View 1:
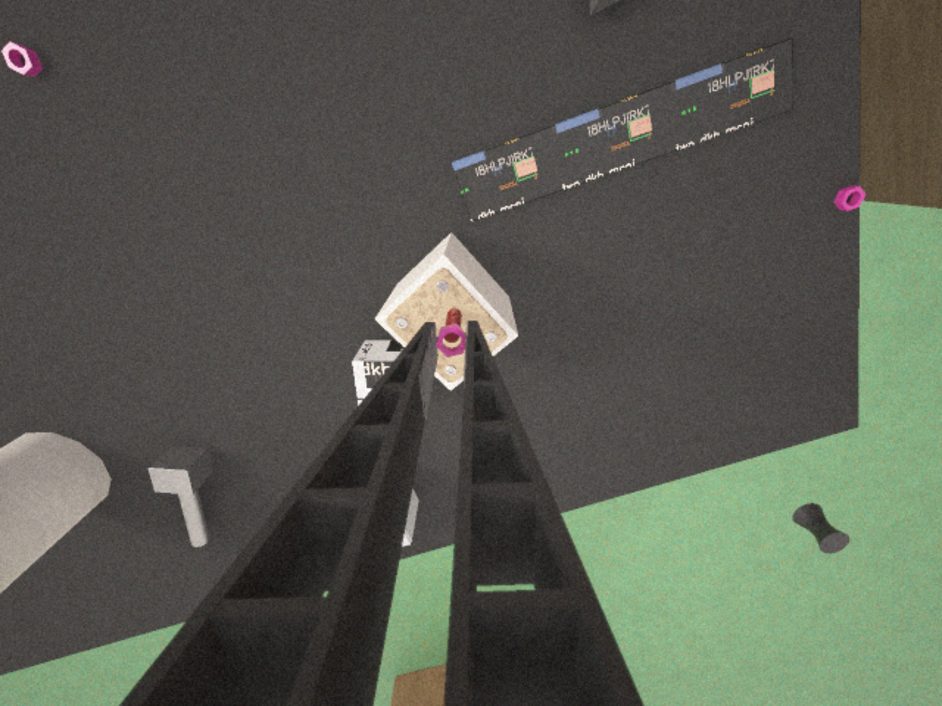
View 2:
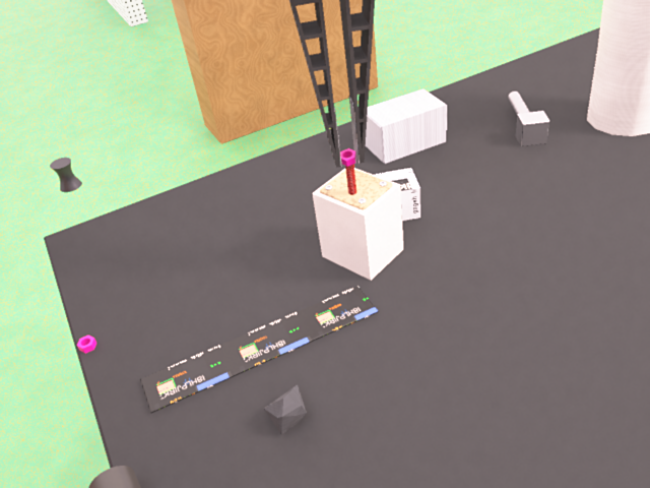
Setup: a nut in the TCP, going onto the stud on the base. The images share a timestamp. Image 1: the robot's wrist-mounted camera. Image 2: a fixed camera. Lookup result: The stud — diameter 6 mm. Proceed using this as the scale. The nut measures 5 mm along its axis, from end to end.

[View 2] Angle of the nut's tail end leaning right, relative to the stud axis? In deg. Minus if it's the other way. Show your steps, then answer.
Leading end at (348, 160)
10 mm back along its center line: (346, 148)
If it were straight, that would be at (347, 146)
The difference has a component of 1.1 px left
At about 1.62 px/mm, that's 1.1 / 1.62 = 0.7 mm
Its tail end leans asin(0.7 / 10) = 4° that way, so its leading end points right
So: -4
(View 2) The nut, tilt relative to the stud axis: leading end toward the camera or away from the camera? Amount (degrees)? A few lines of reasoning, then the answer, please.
If it were straight, the nut would be seen about 58° from end-on
It's seen about 49° from end-on
Its tail end leans 58 - 49 = 9° toward the camera, so its leading end points away from the camera
So: away, 9°
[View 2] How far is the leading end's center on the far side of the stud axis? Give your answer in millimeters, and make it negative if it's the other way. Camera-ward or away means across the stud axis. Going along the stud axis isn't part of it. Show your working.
View 2: leading end at (348, 160), stud at (349, 164)
View 1: leading end at (451, 338), stud at (451, 335)
Let g be the gap along the axis, d the offset away from view 2's camera, and s the offset to the right in view 2
s ≈ -0.2 mm
In view 2 it looks 2.3 mm out along the axis: 0.84 g + 0.54 d = 2.3
In view 1 it looks 1.0 mm out along the axis: 0.37 g + 0.93 d + 0.06 s = 1.0
Solving: g = 2.7 mm, d = 0.0 mm
So: 0.0
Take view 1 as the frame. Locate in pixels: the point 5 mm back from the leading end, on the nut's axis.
(452, 342)
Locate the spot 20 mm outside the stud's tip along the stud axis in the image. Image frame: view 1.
(448, 359)
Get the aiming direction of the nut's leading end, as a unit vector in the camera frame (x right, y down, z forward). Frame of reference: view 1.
[-0.10, -0.30, 0.95]
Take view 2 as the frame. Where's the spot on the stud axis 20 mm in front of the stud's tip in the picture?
(346, 136)
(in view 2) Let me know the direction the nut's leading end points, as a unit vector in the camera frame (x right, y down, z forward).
[0.18, 0.65, 0.74]
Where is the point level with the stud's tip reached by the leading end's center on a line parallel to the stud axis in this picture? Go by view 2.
(349, 164)
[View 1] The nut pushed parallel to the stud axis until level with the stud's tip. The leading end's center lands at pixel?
(452, 335)
